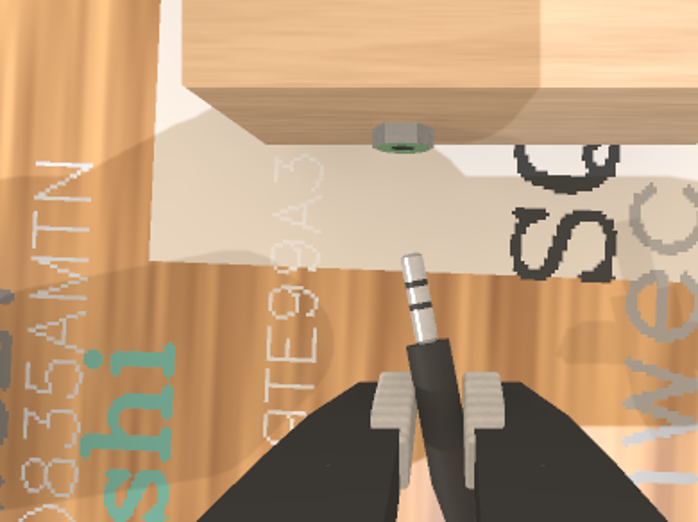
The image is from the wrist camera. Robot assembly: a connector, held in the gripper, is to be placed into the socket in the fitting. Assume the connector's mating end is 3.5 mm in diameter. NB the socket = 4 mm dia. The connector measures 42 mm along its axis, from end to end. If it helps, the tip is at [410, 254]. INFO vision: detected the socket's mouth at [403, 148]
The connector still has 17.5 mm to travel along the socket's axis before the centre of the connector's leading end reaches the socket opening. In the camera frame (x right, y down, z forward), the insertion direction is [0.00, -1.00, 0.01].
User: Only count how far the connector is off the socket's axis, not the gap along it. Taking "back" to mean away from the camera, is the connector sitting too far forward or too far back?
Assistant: too far forward
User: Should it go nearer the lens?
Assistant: No
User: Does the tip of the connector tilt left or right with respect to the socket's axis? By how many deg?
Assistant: Left, 11°
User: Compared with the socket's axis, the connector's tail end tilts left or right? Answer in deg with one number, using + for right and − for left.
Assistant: +11
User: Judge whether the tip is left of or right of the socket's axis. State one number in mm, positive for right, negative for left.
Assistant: +1.3
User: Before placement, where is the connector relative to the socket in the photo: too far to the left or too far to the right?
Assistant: It's too far to the right.
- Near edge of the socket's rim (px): [402, 145]
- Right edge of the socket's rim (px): [415, 148]
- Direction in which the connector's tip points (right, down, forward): [-0.19, -0.98, 0.03]
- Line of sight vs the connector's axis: 86°
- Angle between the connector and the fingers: 73°
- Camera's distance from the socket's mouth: 10.7 cm
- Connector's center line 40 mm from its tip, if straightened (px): [410, 511]
